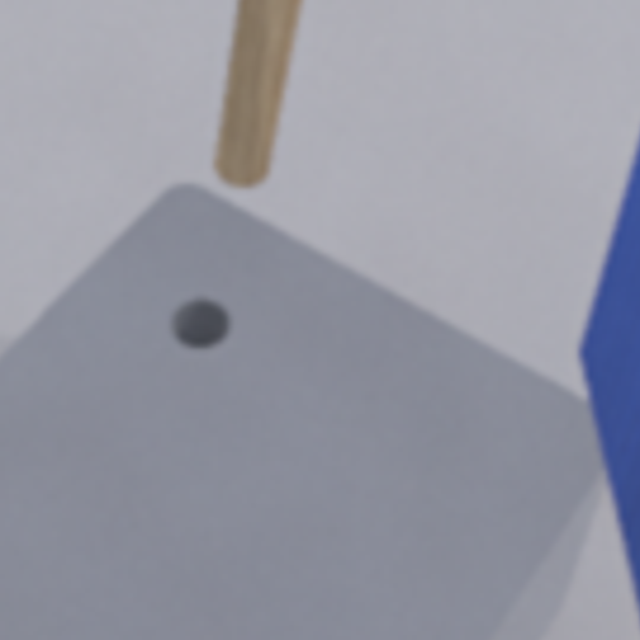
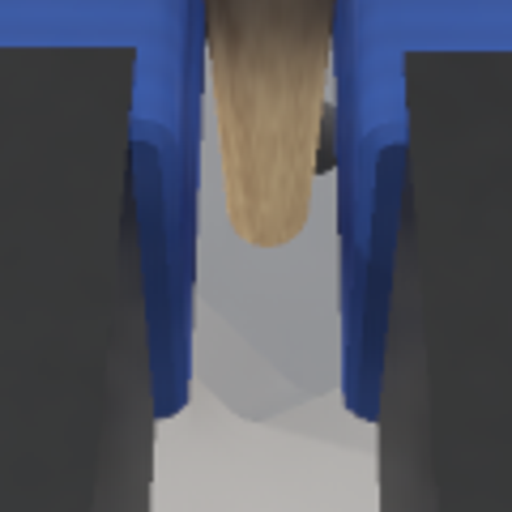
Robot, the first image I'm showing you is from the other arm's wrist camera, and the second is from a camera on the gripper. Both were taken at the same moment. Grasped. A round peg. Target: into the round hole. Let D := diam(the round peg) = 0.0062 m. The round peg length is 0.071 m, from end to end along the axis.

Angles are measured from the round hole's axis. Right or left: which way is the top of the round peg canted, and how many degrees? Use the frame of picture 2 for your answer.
Left, 8 degrees
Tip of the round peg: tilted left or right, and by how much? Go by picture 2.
Right by 8°
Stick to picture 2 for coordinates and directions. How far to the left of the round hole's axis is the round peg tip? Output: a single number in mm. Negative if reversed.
6.0
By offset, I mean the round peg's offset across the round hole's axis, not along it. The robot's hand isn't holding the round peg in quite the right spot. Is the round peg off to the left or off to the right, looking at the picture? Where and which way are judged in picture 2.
It's off to the left.
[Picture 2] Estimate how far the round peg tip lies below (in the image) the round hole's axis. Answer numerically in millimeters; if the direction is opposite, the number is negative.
9.1
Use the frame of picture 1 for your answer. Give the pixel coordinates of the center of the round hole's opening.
[200, 323]
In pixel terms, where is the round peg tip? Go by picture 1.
[241, 166]
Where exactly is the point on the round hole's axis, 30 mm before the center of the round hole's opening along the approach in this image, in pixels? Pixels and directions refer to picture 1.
[187, 152]
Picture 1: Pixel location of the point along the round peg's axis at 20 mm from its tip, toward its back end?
[263, 37]
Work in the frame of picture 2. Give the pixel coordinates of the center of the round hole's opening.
[310, 135]
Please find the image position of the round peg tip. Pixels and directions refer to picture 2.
[268, 205]
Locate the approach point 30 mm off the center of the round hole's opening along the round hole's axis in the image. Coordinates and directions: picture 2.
[377, 43]
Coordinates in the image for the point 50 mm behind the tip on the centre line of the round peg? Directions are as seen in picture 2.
[269, 5]
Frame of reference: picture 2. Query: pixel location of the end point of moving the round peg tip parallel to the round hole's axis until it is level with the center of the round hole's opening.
[242, 240]
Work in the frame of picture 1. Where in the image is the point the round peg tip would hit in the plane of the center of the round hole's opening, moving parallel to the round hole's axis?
[244, 256]
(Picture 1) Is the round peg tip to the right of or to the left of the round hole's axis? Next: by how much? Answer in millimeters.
Right, 5.6 mm
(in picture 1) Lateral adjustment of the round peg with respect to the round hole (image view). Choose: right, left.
Left
